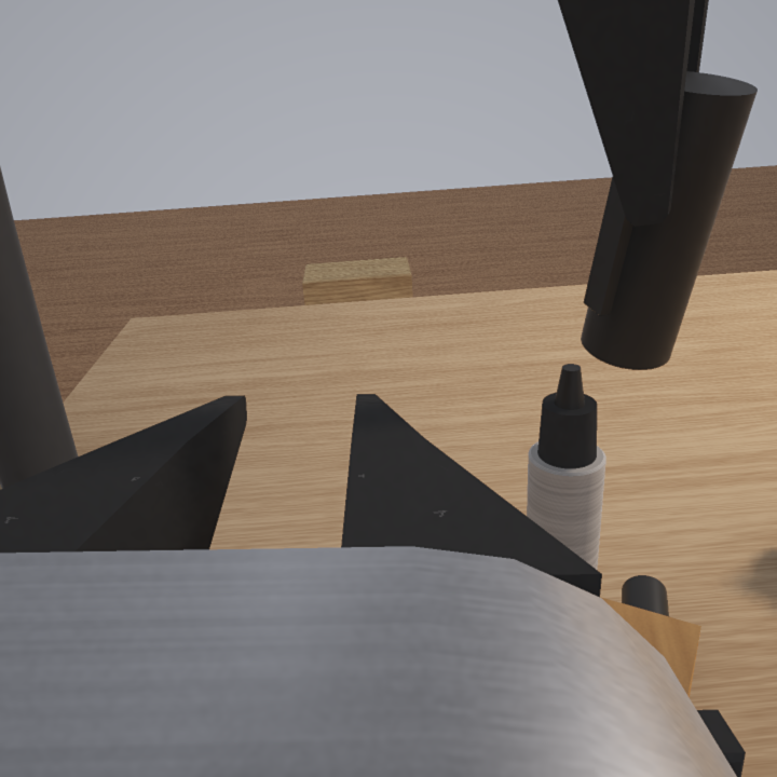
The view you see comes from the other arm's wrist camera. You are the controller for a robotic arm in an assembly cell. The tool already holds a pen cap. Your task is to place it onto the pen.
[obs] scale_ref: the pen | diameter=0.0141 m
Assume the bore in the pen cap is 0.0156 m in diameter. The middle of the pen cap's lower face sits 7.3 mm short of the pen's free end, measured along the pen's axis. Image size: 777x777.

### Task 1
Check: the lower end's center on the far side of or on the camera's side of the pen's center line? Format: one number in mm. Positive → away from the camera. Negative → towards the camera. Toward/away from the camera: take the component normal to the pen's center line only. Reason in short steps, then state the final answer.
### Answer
Lower end at (624, 346), pen at (571, 367)
Gap along the axis ≈ 7.3 mm
Pushed straight on, it lands at (622, 377)
Its miss has a component of 6.7 px towards the camera
Scale that way ≈ 1.83 px/mm
Offset = 6.7 / 1.83 = 3.7 mm
=> -3.7
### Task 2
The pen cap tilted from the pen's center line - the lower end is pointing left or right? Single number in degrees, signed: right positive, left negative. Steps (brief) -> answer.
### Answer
Lower end at (624, 346)
50 mm back along its center line: (692, 107)
If it were straight, that would be at (646, 100)
The difference has a component of 44.3 px right
At about 5.86 px/mm, that's 44.3 / 5.86 = 7.6 mm
Its top leans asin(7.6 / 50) = 9° that way, so its lower end points left
=> -9
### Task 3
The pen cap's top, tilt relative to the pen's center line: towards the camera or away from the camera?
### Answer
towards
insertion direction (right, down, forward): [0.06, 0.90, 0.43]
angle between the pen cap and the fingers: 20 deg
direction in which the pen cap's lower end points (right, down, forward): [-0.05, 0.82, 0.57]
